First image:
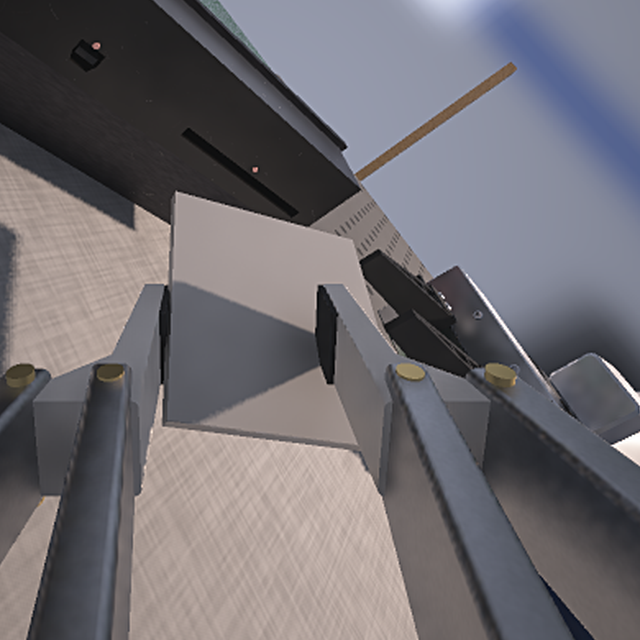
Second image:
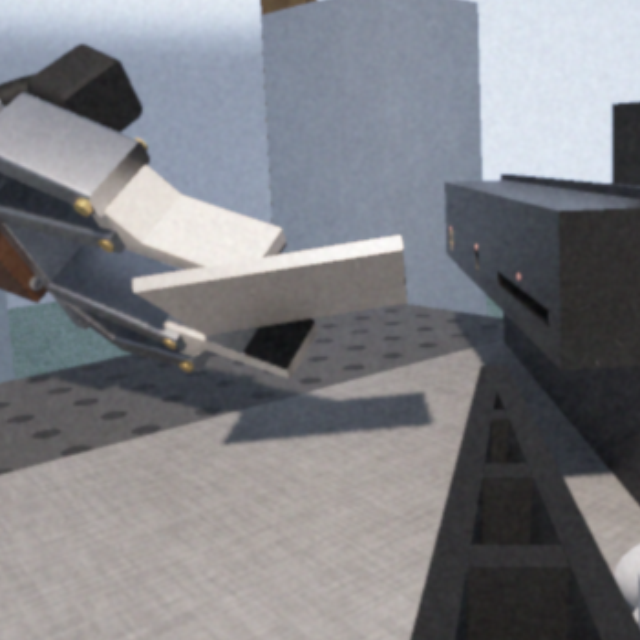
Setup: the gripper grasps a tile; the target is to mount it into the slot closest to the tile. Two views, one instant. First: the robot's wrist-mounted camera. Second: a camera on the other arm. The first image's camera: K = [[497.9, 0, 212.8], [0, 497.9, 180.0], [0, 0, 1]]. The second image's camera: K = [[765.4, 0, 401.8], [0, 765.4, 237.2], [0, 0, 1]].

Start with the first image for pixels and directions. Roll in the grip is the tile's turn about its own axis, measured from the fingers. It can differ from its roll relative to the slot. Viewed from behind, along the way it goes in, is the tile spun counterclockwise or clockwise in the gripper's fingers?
clockwise

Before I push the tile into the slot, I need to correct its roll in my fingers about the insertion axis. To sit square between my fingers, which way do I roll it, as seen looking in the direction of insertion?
Counterclockwise

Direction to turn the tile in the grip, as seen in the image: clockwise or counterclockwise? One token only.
counterclockwise

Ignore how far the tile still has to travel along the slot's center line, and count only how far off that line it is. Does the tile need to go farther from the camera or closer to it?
Farther from the camera, by 7.7 mm.

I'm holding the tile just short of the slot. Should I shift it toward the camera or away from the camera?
I should shift it away from the camera.

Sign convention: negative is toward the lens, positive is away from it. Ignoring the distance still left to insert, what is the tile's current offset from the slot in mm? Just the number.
-7.7

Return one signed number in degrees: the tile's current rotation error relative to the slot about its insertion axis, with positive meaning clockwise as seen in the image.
-23

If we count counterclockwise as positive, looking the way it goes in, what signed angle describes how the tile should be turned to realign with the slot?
-23°

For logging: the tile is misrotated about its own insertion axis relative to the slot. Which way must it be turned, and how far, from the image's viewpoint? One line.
clockwise 23 degrees

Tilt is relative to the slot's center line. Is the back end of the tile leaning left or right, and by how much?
Left, 7°

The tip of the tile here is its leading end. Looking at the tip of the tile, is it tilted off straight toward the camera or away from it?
Toward

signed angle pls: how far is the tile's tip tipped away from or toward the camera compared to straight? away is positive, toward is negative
-2°

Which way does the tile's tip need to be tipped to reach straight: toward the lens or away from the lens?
Away from the lens, by 2°.

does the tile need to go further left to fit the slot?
yes

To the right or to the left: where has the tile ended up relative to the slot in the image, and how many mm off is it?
To the right, 3.0 mm

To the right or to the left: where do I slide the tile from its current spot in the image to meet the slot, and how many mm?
To the left, 3.0 mm
